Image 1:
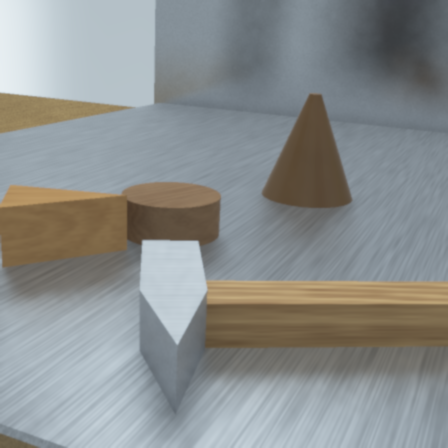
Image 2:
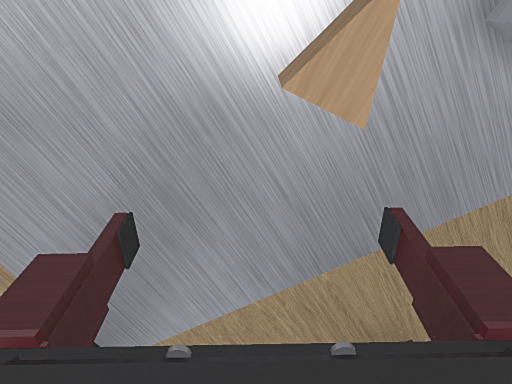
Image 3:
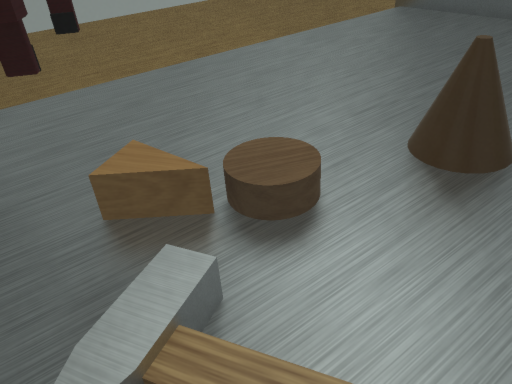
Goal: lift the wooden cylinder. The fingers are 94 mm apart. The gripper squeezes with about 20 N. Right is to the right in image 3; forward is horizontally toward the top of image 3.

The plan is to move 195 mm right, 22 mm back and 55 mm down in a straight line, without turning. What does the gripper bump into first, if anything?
Nothing
